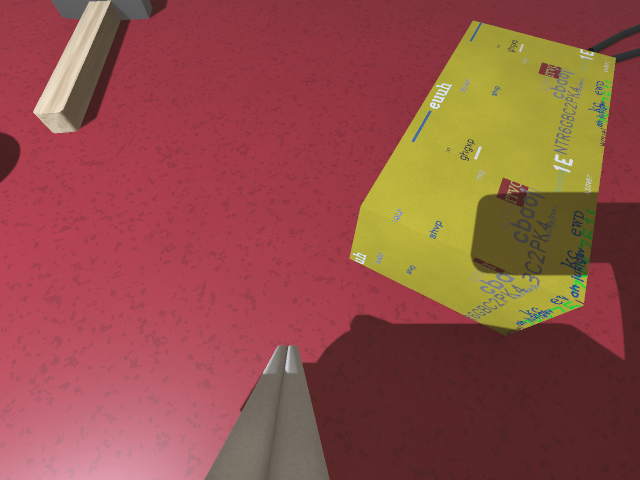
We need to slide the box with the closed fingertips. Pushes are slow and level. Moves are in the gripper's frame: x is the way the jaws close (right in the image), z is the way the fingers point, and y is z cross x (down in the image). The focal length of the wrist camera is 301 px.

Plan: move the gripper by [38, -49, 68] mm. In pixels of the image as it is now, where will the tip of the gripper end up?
[375, 167]

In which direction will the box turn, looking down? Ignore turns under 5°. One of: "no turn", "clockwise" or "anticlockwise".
clockwise

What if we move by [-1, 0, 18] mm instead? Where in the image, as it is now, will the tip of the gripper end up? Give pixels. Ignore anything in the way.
[289, 316]

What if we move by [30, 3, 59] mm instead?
[355, 271]

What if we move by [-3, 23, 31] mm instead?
[289, 337]
